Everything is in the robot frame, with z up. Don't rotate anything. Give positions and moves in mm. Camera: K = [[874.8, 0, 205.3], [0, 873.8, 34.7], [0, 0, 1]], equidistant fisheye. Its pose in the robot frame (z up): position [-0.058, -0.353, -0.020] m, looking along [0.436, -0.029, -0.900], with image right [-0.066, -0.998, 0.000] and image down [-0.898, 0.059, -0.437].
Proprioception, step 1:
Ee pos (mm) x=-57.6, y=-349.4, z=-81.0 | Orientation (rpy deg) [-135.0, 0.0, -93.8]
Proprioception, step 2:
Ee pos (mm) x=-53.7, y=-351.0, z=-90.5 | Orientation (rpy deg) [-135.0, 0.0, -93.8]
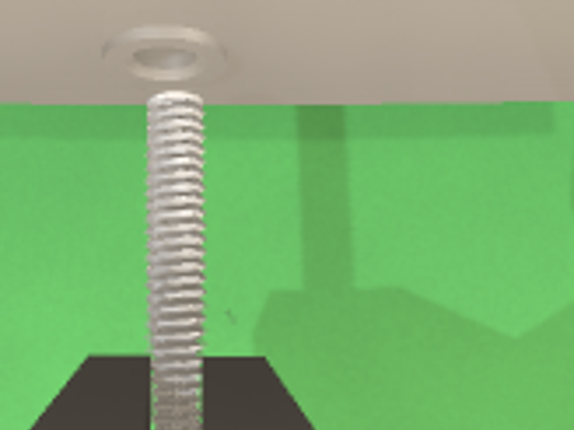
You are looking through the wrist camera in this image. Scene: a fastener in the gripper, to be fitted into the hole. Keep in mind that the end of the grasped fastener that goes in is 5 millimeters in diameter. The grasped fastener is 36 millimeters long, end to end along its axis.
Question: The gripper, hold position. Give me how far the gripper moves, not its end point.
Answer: x=0.0, y=0.0, z=0.0
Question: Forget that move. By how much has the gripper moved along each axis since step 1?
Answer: x=3.9, y=-1.6, z=-9.5
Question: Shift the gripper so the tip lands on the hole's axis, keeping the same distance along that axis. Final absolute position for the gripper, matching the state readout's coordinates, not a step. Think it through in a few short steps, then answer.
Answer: Now at x=-53.7, y=-351.0, z=-90.5
Move by x=0.1, y=1.0, z=-0.2
x: -53.7 + 0.1 = -53.6
y: -351.0 + 1.0 = -350.0
z: -90.5 - 0.2 = -90.7
Answer: x=-53.6, y=-350.0, z=-90.7
